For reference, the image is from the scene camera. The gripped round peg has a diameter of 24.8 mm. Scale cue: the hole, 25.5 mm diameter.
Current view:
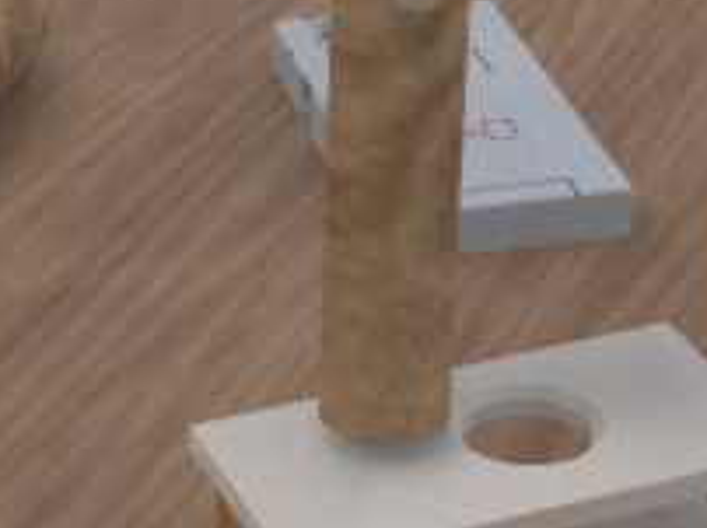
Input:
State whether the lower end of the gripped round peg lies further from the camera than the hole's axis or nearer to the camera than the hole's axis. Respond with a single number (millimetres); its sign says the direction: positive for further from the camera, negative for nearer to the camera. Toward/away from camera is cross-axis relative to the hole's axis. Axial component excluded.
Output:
-4.7

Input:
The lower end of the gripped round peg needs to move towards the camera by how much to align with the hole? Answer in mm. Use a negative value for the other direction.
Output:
-4.7

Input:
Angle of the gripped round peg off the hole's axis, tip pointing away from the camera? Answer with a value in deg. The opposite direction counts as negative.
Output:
-14

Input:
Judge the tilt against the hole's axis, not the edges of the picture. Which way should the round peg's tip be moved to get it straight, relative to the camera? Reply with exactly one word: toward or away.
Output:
away

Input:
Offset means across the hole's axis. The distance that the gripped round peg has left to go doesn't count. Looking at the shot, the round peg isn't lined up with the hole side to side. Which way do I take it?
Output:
Right

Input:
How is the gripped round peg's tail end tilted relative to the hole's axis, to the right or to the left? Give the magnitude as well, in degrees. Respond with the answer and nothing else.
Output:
1 deg right

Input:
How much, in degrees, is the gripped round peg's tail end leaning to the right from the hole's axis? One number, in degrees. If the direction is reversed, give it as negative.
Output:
1
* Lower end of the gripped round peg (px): [383, 418]
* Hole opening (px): [527, 423]
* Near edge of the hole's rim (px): [528, 459]
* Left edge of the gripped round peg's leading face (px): [318, 415]
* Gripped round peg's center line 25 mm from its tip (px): [388, 289]
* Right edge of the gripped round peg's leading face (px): [448, 421]
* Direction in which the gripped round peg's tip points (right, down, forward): [-0.03, 0.93, 0.37]
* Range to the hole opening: 47.9 cm
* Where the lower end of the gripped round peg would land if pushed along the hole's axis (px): [383, 432]
